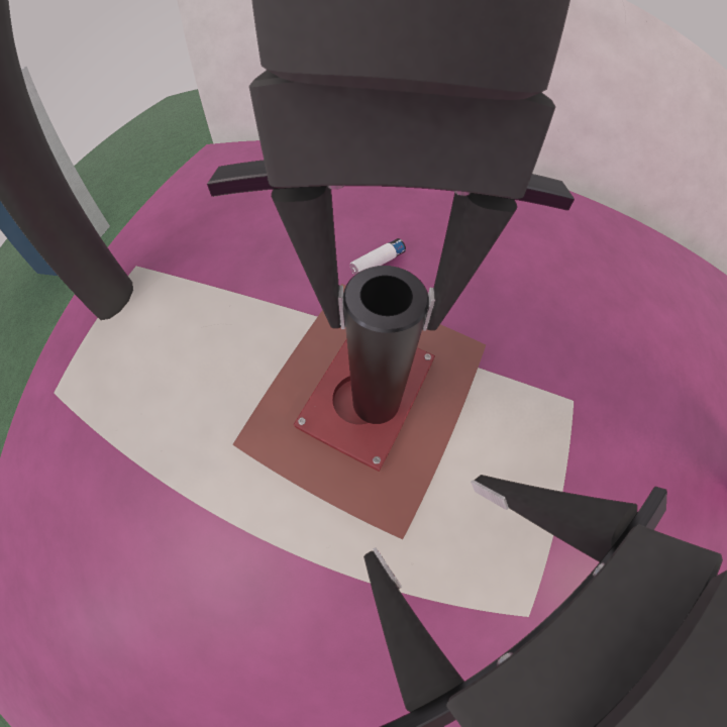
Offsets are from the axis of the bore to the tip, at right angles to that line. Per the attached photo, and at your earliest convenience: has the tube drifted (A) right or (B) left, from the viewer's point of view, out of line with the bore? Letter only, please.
A
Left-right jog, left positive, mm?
13.8 mm
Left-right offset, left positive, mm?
-13.8 mm
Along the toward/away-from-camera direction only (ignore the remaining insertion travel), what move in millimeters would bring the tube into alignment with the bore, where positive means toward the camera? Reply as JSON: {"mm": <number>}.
{"mm": -2.1}
